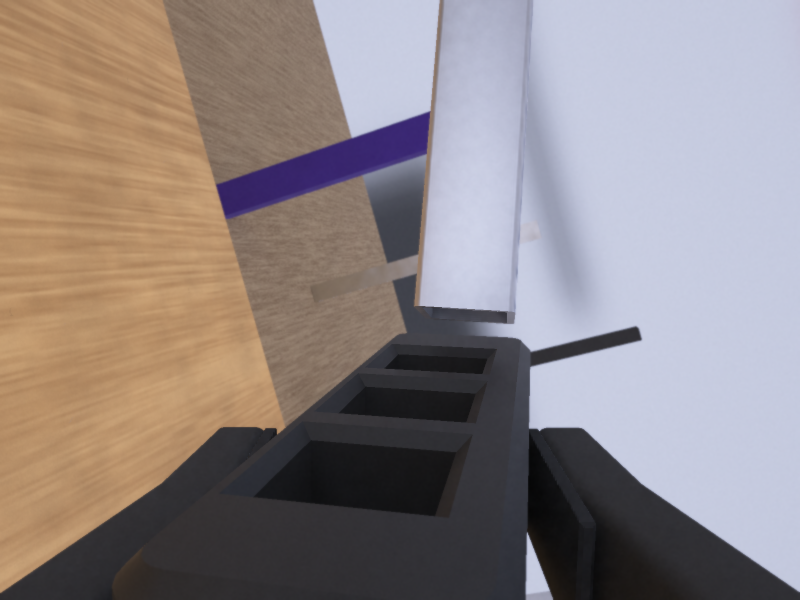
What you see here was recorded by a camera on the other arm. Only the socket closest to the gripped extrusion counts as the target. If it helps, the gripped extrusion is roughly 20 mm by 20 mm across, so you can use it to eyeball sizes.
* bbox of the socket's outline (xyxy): [376, 345, 487, 371]
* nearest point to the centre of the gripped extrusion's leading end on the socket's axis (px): (436, 314)
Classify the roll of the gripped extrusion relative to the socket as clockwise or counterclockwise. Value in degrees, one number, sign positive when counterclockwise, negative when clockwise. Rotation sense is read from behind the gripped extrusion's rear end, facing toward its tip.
2
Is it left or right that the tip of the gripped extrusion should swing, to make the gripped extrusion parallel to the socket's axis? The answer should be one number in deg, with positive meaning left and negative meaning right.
-3
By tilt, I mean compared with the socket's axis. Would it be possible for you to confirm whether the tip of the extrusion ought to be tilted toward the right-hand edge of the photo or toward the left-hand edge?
It ought to be tilted toward the right-hand edge.
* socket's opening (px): (435, 357)
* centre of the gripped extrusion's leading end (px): (466, 315)
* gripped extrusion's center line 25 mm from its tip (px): (474, 201)
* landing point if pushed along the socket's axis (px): (465, 359)
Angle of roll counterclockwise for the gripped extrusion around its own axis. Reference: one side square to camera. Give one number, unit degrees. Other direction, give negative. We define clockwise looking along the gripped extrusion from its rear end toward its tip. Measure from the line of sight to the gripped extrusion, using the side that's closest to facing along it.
-4
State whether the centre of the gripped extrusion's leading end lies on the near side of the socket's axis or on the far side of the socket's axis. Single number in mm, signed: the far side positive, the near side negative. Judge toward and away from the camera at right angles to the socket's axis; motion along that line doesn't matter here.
-1.1
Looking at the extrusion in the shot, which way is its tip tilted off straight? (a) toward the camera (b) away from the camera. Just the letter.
a
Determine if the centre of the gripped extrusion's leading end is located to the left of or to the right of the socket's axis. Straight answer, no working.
right
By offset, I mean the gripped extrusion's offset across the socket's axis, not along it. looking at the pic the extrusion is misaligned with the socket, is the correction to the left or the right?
to the left
